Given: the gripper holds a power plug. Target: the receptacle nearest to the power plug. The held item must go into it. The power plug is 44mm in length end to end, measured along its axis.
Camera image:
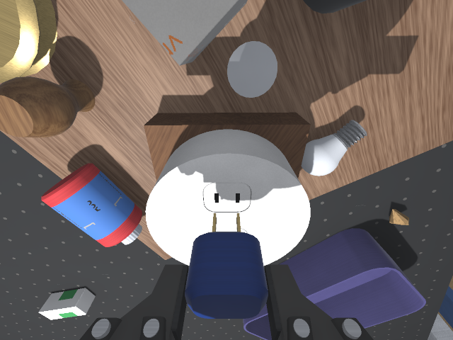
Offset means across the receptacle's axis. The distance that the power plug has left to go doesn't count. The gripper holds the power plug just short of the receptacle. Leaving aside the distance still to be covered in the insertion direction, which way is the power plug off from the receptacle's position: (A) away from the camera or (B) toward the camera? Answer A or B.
A

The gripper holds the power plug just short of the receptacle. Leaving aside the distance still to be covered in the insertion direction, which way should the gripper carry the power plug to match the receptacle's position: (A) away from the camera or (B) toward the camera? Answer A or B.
B

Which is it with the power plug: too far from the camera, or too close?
Too far from the camera, 3.3 mm.
